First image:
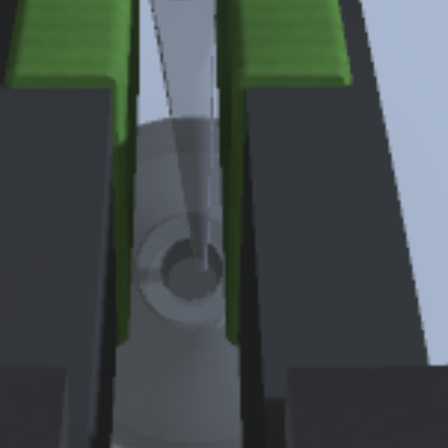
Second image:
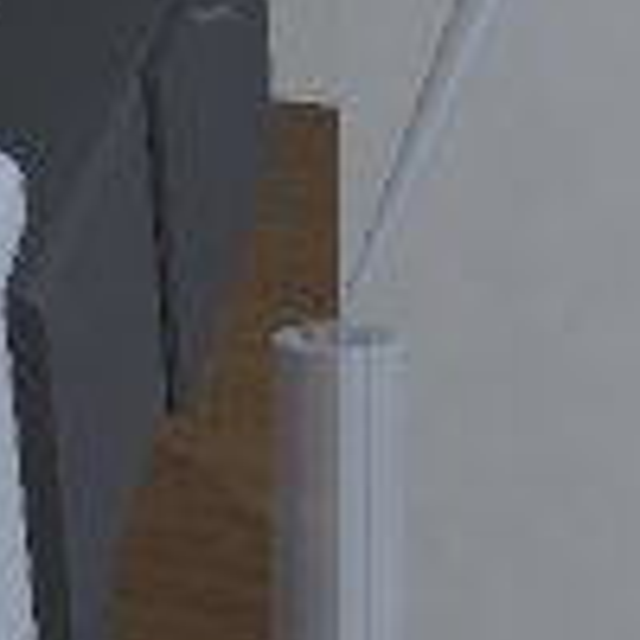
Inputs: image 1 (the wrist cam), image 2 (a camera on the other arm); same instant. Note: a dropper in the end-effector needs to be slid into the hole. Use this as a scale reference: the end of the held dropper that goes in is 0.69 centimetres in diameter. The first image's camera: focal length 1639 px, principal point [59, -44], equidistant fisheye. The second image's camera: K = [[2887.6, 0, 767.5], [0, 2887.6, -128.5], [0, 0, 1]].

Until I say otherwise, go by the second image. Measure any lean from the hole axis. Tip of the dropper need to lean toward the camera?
No
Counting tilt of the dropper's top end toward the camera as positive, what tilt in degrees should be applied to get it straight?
19°
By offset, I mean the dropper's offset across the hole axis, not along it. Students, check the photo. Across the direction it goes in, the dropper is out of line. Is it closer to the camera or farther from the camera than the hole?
Closer
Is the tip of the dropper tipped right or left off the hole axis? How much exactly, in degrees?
24° left
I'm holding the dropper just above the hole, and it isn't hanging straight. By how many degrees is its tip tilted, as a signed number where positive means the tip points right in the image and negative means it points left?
-24°
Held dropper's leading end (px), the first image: [201, 267]
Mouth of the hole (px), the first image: [191, 269]
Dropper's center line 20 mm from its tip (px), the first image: [195, 172]
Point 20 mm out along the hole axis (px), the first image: [191, 261]
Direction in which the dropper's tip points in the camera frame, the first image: [0.10, 0.69, 0.72]
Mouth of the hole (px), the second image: [335, 336]
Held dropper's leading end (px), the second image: [341, 323]
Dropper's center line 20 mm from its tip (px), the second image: [413, 158]
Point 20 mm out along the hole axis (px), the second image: [335, 158]
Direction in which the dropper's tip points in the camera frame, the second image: [-0.36, 0.89, -0.28]
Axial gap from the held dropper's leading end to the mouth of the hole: 1.6 mm
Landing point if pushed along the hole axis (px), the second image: [341, 338]
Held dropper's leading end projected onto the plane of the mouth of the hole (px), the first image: [201, 268]
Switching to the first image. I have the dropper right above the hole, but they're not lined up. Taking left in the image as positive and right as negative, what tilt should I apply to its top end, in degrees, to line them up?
-2°
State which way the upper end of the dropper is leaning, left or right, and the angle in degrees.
Left, 2 degrees
